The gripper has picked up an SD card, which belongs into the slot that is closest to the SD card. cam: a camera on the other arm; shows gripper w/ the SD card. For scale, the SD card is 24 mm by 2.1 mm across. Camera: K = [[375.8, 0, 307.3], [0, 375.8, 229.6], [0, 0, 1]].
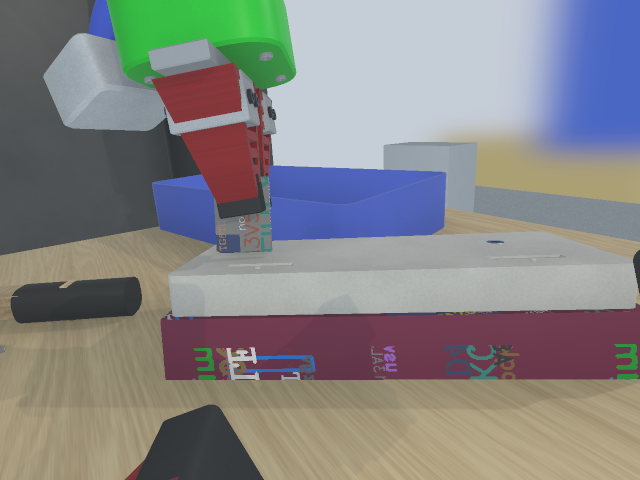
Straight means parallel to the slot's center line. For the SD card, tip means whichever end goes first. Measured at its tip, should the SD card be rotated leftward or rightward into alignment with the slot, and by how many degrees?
Rightward, 2°
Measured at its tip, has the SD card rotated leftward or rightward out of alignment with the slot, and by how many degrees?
Leftward, 2°
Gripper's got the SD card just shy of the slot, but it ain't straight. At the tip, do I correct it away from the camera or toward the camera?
Away
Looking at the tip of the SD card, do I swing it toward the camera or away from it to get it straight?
Away
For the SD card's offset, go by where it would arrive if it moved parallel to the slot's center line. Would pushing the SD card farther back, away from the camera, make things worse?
Yes
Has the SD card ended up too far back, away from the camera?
Yes
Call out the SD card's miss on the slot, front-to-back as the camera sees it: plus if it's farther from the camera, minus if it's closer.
+15.6 mm
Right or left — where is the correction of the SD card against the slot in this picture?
Right
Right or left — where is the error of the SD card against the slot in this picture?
Left
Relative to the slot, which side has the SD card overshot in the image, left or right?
Left
